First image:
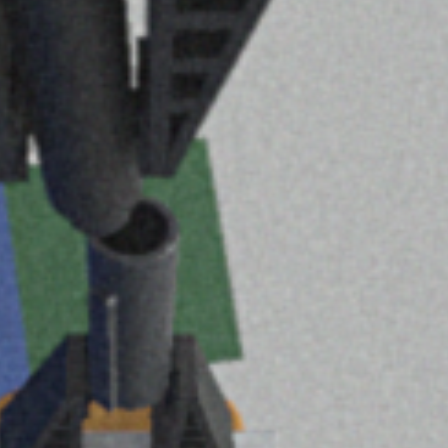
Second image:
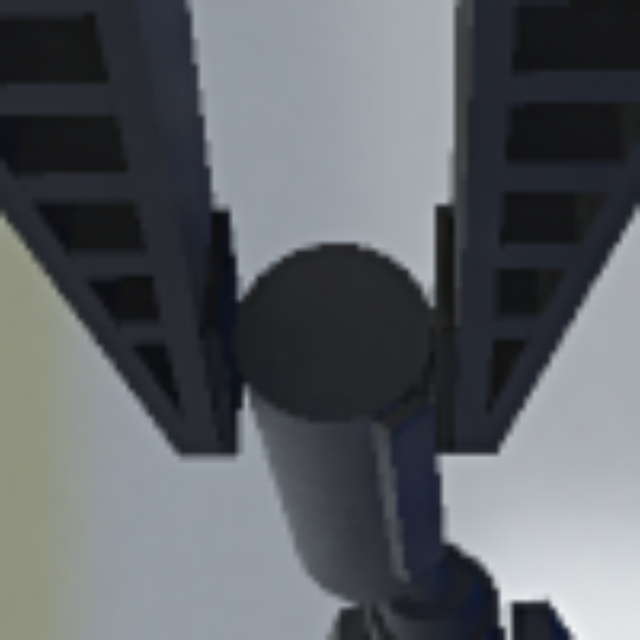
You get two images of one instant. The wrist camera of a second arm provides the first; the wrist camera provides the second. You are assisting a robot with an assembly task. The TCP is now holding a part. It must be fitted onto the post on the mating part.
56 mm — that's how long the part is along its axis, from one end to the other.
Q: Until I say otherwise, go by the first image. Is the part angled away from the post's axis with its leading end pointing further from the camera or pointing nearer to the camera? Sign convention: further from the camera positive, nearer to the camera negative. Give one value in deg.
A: 7

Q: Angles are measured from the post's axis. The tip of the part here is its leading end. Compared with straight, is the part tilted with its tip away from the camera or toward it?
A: It's tilted with its tip away from the camera.

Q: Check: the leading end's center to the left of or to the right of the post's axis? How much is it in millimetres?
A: Right, 6.3 mm

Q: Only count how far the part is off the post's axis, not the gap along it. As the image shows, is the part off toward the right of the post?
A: Yes

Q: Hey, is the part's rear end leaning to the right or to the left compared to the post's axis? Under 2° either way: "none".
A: Left

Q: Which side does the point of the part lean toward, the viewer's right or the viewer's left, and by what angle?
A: The viewer's right, 5°

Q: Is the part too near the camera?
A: No
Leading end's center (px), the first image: (132, 227)
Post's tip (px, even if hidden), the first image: (99, 223)
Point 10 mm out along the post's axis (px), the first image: (104, 249)
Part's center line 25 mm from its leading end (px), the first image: (131, 300)
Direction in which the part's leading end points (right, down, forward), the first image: [-0.02, -0.70, -0.71]
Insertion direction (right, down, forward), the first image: [-0.09, -0.60, -0.80]
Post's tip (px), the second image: (422, 561)
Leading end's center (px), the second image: (368, 532)
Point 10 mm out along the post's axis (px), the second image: (413, 524)
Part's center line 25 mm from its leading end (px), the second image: (355, 456)
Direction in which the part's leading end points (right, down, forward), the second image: [0.09, 0.39, 0.92]
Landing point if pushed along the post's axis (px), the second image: (374, 550)
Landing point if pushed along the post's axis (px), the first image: (130, 213)
